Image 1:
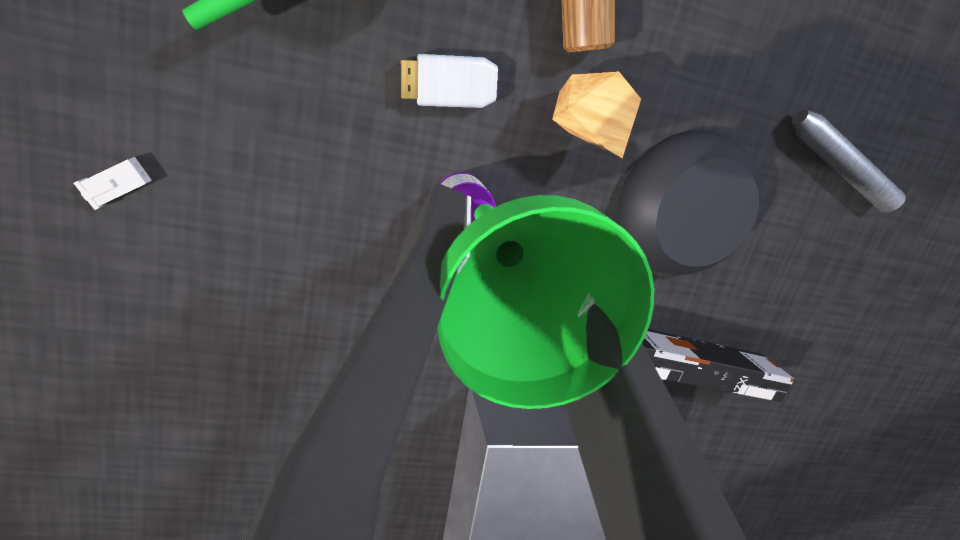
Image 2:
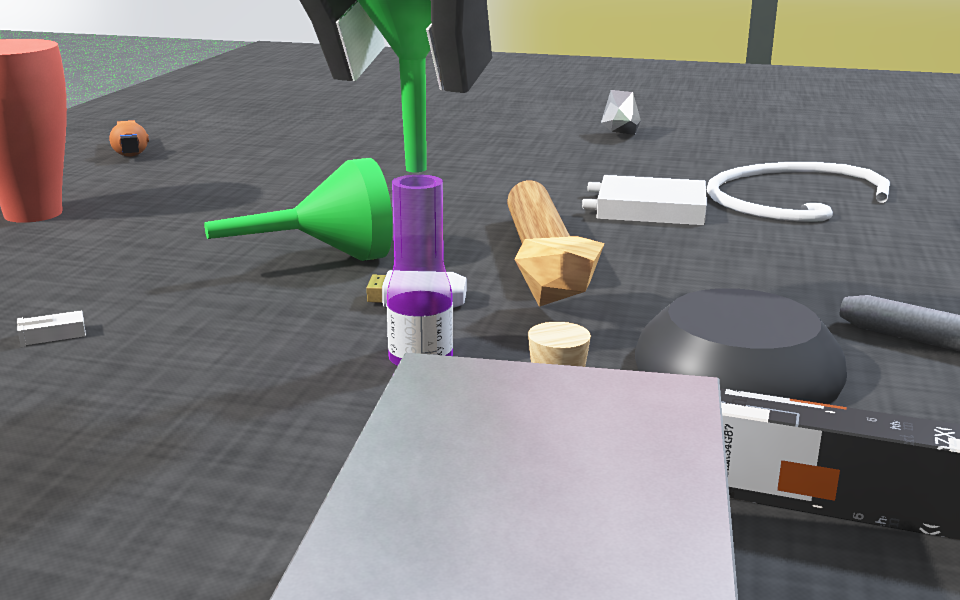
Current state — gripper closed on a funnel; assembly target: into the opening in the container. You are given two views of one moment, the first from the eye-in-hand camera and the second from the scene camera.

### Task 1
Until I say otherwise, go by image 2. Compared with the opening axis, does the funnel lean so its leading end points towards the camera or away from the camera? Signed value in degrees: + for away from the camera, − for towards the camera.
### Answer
0
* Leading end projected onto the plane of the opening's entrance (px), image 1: [484, 213]
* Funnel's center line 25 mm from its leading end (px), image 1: [498, 236]
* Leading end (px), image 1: [485, 214]
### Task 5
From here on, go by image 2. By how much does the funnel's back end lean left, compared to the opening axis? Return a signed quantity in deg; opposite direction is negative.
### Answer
1
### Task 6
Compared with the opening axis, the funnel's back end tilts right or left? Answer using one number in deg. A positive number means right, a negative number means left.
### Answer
-1
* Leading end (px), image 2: [416, 169]
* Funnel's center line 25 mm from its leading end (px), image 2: [413, 103]
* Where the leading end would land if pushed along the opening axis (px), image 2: [416, 172]
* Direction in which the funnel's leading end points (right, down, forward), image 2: [0.01, 0.92, 0.39]
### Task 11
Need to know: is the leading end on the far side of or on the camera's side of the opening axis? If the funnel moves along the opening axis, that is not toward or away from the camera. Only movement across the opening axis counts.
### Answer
Far side
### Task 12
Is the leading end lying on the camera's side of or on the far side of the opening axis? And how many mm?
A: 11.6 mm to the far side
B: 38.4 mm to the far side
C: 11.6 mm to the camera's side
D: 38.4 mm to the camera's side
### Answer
A
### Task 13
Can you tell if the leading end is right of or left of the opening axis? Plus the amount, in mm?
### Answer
0.3 mm left
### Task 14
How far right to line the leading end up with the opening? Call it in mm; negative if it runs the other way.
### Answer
0.3
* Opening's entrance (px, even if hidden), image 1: [487, 243]
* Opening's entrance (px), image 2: [417, 181]
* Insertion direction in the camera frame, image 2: [0.00, 0.92, 0.39]
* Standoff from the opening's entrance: 1.2 mm
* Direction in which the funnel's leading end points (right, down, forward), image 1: [-0.16, -0.37, 0.91]
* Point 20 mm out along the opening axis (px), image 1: [498, 262]
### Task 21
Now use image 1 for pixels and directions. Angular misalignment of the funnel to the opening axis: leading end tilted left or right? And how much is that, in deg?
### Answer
1° right
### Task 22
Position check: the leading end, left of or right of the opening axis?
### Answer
Left
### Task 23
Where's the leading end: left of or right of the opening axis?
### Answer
Left
